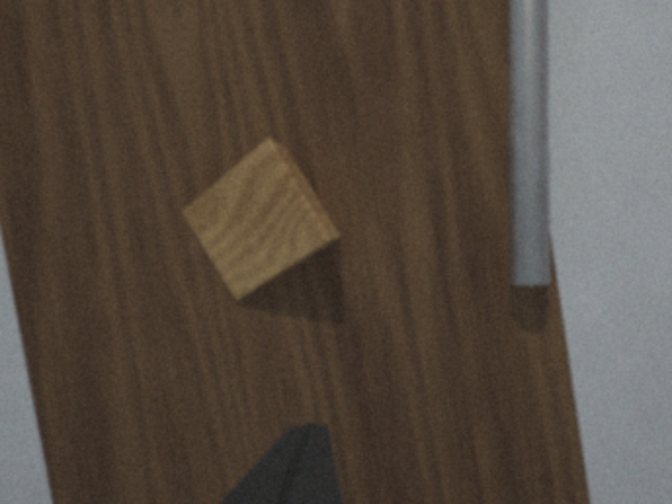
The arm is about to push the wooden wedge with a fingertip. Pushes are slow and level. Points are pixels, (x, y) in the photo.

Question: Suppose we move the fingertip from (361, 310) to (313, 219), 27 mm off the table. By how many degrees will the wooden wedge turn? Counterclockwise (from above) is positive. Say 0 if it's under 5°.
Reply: 17
